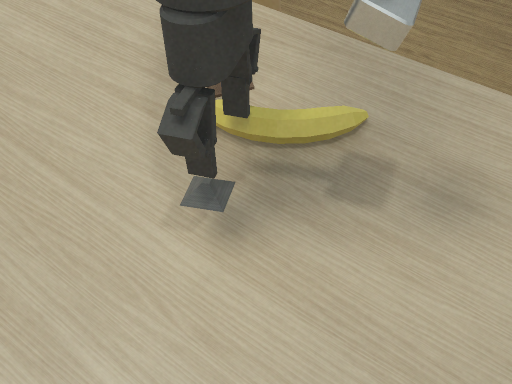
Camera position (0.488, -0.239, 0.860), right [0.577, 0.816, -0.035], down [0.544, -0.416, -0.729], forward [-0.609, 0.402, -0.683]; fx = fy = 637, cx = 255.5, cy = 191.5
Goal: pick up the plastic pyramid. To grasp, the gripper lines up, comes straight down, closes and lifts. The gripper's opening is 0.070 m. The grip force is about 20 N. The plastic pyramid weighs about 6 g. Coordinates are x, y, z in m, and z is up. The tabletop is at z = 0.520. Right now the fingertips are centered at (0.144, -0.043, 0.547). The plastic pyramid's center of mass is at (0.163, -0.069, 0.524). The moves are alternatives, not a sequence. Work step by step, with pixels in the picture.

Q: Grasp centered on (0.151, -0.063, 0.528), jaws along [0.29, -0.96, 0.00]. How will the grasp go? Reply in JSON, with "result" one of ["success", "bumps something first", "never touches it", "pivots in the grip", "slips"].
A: Open fingertips: (175, 200) and (234, 152)
Their height above the table: 0.008 m
Way in: clear.
The fingers overlap it by 0.006 m from their tips.
They meet a corner or a slope.
That's too steep for friction to hold.
Answer: {"result": "slips"}

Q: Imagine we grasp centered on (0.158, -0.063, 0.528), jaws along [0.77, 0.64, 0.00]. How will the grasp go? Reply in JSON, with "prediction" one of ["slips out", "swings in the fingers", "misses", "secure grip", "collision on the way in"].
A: Open fingertips: (168, 173) and (253, 186)
Their height above the table: 0.008 m
Way in: clear.
The fingers overlap it by 0.006 m from their tips.
They meet a corner or a slope.
That's too steep for friction to hold.
Answer: {"prediction": "slips out"}

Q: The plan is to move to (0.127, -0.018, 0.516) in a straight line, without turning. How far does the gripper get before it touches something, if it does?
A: Path of the gripper's tip: (220, 142) to (237, 149)
Height above the table: 0.027 m to -0.004 m
After 0.003 m, a finger hits the banana at (249, 116).
Answer: About 0.003 m
